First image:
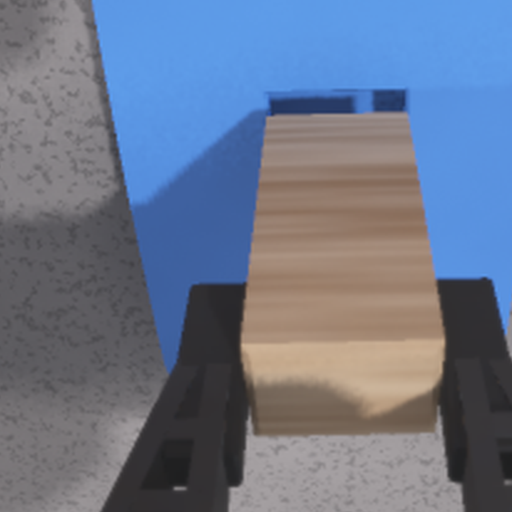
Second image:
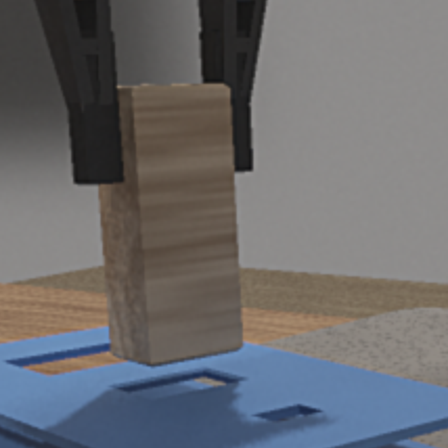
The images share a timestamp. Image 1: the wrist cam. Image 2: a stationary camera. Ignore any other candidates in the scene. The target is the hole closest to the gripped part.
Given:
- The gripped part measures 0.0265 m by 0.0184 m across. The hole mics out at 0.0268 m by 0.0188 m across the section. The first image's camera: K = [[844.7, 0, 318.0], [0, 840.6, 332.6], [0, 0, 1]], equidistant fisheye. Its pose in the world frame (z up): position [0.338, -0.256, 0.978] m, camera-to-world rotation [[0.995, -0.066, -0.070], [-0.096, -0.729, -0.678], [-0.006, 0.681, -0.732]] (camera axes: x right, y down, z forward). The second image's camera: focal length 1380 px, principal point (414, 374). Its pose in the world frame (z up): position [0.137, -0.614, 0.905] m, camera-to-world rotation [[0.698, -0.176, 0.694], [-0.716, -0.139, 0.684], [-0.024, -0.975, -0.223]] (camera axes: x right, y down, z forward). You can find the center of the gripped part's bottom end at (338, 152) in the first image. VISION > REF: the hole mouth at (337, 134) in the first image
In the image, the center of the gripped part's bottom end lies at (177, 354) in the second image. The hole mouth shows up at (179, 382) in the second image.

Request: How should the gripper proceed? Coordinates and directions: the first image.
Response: It's lined up and straight, so guide it straight in.
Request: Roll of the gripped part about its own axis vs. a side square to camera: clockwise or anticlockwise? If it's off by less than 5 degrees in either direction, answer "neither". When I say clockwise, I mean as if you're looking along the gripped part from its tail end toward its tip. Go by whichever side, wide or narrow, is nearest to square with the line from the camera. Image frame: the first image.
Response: neither
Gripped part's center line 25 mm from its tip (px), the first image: (340, 226)
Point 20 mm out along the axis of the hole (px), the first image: (338, 187)
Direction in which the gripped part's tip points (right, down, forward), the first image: [0.01, -0.68, 0.73]
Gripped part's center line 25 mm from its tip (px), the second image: (171, 253)
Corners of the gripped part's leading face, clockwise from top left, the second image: (117, 358), (200, 343), (237, 351), (152, 367)
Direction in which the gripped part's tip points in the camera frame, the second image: [0.02, 0.97, 0.22]
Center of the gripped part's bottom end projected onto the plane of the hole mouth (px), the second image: (179, 382)
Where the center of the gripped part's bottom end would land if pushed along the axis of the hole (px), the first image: (337, 134)
